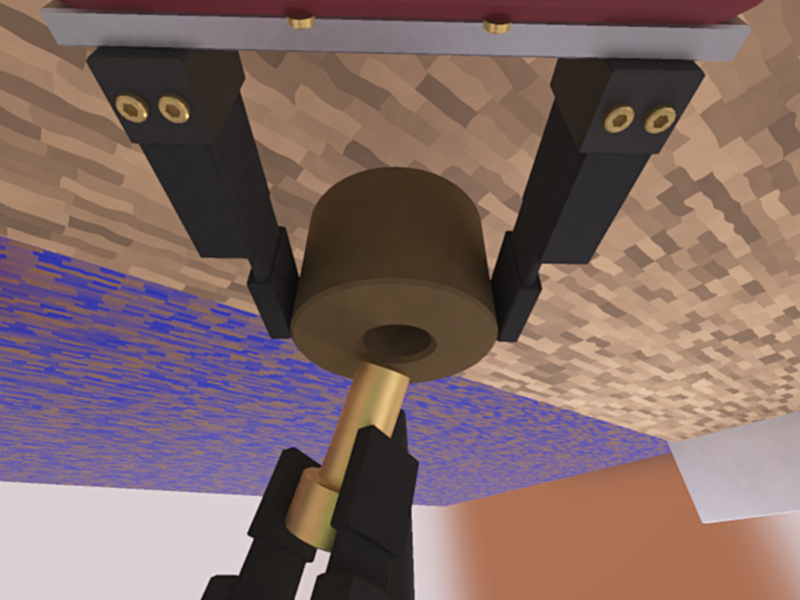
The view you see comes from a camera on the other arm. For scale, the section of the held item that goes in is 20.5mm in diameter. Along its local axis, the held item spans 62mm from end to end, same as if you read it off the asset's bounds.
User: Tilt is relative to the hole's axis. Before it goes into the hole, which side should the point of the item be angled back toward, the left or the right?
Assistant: It should be angled back toward the left.

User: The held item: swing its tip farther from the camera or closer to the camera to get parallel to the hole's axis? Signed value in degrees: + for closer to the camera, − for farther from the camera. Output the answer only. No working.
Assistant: -21

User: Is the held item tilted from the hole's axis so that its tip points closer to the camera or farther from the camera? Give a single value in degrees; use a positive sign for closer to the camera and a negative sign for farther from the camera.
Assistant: 21

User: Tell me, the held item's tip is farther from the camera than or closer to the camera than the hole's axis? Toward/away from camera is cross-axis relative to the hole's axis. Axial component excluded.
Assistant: Farther

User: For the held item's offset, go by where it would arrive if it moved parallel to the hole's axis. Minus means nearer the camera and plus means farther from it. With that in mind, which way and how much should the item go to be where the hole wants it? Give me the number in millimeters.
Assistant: -8.9 mm

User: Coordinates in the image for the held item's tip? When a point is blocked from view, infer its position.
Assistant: [386, 365]

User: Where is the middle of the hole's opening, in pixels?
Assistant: [396, 345]

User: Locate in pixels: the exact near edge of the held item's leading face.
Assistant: [383, 362]

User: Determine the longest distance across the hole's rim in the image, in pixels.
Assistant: 69

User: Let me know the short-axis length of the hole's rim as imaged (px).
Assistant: 34

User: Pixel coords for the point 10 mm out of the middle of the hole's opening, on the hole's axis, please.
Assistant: [396, 369]

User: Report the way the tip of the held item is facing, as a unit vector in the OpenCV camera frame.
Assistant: [0.32, -0.92, 0.24]

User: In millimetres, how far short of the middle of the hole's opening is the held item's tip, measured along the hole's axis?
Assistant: 3.9 mm

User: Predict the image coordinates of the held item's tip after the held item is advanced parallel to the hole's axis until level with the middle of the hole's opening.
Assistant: [386, 356]
